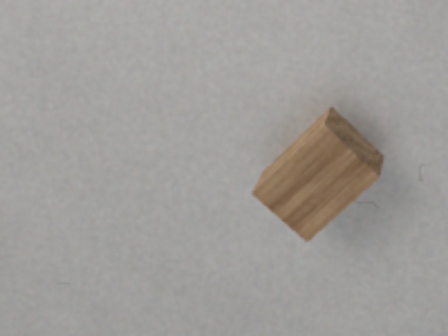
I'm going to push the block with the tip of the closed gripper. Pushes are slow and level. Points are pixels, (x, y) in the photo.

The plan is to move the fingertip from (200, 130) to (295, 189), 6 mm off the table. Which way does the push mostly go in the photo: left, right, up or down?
right

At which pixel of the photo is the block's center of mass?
(319, 174)

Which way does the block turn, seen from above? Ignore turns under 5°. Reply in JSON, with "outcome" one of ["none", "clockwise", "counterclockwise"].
{"outcome": "counterclockwise"}
